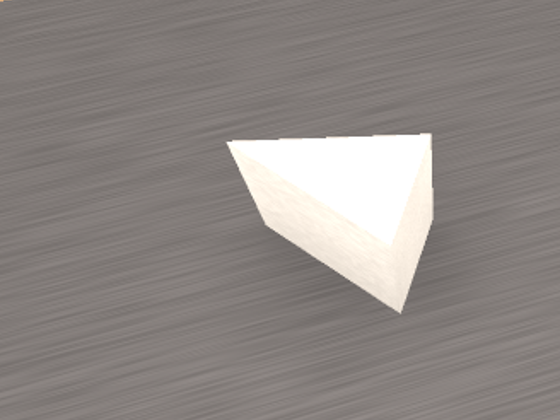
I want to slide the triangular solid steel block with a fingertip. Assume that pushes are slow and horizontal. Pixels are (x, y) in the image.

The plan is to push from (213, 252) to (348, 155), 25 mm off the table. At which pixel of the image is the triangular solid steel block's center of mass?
(358, 215)

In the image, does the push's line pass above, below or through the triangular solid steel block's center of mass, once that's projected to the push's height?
Above it

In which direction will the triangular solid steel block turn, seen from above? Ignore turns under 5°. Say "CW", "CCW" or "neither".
CW
